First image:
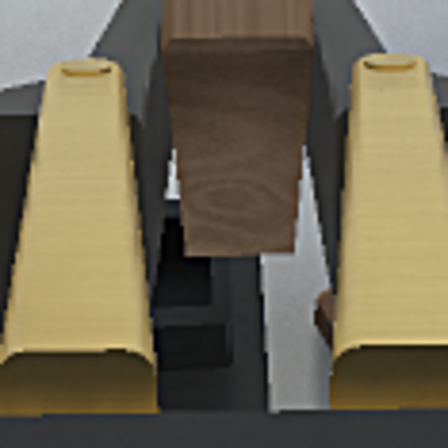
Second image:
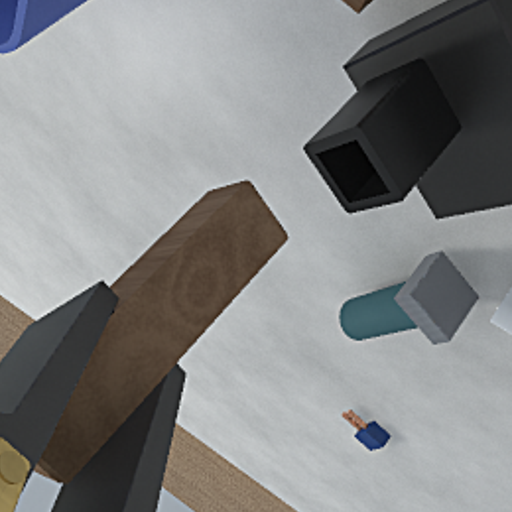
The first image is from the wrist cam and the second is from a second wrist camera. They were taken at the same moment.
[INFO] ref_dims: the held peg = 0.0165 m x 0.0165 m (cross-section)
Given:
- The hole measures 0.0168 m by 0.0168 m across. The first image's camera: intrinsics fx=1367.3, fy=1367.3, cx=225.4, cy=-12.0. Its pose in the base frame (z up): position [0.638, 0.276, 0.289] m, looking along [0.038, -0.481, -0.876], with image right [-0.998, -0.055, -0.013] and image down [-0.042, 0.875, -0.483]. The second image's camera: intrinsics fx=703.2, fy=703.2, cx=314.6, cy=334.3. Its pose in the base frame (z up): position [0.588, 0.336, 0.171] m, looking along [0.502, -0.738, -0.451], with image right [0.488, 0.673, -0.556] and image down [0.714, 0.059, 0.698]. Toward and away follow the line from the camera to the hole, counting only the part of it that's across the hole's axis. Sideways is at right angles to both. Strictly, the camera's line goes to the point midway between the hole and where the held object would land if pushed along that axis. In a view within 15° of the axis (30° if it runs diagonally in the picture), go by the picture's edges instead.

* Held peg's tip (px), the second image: [250, 211]
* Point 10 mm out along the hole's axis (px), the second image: [332, 195]
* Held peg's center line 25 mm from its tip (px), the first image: [238, 145]
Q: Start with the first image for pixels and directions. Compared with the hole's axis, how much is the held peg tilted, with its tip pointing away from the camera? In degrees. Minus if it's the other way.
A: 0
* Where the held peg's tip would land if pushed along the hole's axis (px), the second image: [331, 127]
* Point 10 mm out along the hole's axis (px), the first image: [161, 243]
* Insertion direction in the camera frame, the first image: [0.01, 0.48, 0.88]
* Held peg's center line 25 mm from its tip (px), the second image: [182, 282]
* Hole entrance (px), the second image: [352, 173]
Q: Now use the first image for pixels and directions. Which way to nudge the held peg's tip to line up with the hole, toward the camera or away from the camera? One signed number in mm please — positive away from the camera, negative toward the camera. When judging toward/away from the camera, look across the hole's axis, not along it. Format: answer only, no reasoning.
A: 4
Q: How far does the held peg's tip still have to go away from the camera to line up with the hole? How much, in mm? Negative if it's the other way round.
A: 4
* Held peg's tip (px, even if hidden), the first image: [239, 206]
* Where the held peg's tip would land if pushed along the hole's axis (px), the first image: [240, 273]
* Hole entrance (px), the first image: [164, 261]
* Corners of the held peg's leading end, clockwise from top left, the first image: [194, 164], [283, 163], [286, 250], [194, 251]
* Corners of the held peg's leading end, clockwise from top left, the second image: [216, 191], [250, 181], [286, 231], [251, 237]
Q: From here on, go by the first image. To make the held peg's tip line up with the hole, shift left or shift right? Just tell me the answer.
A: Left
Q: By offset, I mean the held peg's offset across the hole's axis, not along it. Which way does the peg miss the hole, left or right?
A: right
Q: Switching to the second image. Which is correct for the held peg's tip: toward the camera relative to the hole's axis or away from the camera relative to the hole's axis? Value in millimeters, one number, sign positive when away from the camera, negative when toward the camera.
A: -7
